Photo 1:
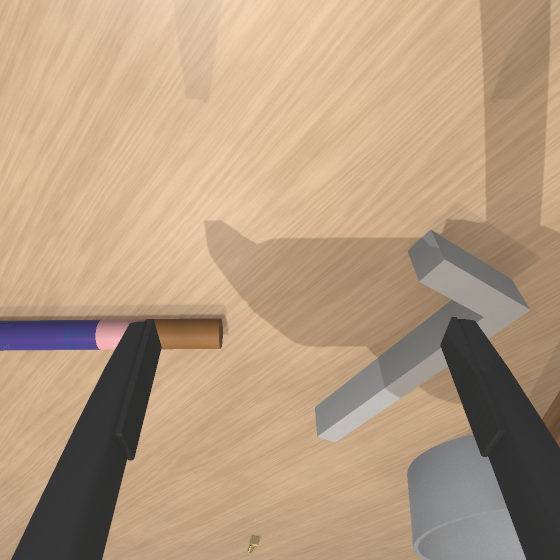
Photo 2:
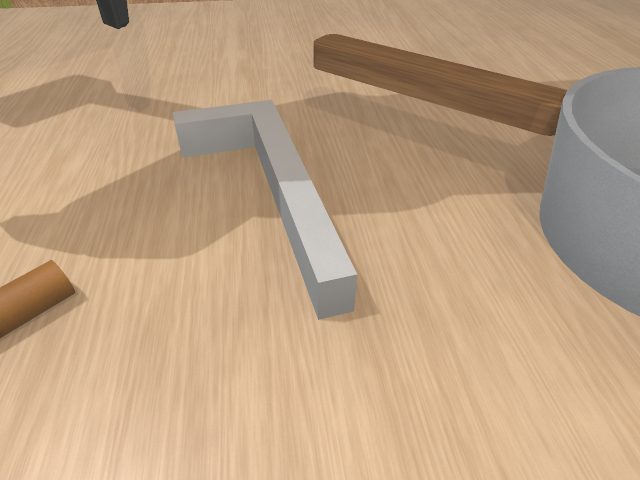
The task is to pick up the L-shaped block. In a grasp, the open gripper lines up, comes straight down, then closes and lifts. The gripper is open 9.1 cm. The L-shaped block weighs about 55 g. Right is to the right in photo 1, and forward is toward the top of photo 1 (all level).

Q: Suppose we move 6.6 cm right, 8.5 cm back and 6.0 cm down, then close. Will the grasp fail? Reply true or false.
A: false

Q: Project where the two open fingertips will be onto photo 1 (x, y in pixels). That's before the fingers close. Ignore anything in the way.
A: (328, 350) and (490, 349)
